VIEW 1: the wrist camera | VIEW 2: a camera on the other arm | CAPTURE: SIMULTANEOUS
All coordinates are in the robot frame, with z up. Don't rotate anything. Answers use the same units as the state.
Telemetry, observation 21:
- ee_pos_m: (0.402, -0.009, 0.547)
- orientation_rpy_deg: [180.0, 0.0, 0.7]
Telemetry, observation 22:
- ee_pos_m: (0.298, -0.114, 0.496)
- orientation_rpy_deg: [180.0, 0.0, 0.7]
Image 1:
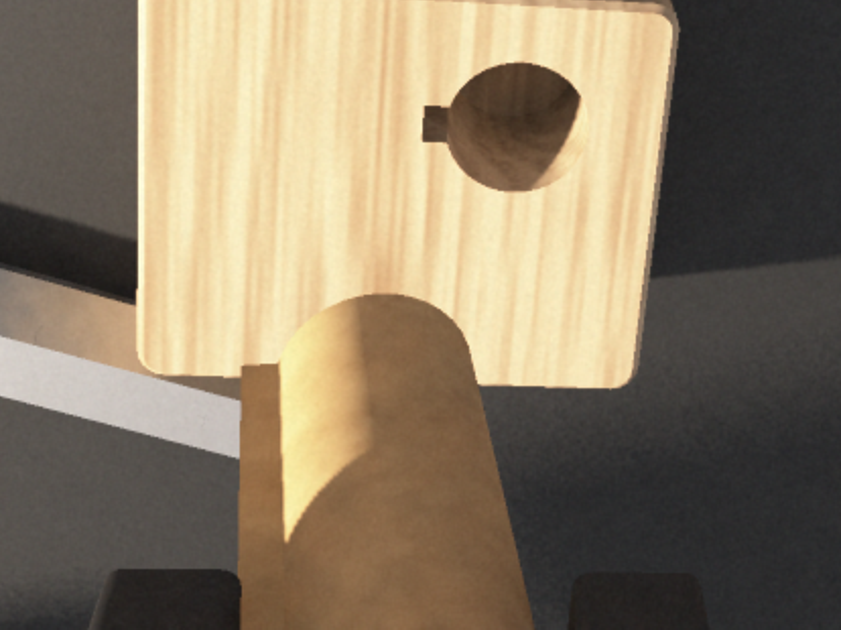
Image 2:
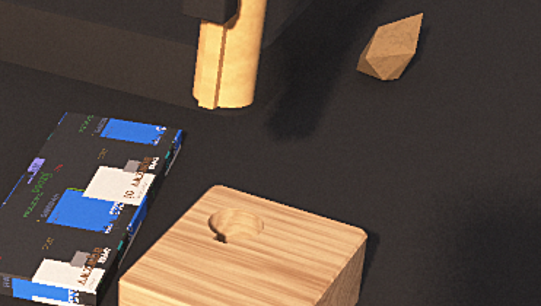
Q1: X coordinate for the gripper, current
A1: 0.298
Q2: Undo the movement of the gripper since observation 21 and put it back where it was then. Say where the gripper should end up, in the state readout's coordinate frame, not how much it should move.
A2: (0.402, -0.009, 0.547)
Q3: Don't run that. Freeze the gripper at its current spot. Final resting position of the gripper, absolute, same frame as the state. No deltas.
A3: (0.298, -0.114, 0.496)
